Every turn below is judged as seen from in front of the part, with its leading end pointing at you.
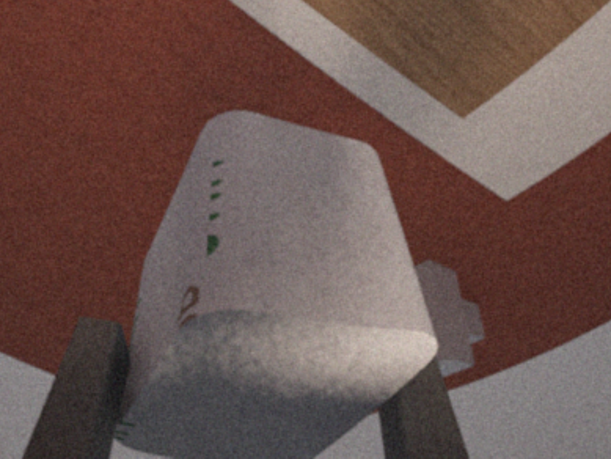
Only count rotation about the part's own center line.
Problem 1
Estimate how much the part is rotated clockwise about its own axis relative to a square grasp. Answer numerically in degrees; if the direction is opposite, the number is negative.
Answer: -19.9
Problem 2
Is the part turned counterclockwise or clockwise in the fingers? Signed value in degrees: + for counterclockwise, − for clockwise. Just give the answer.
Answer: +19.9
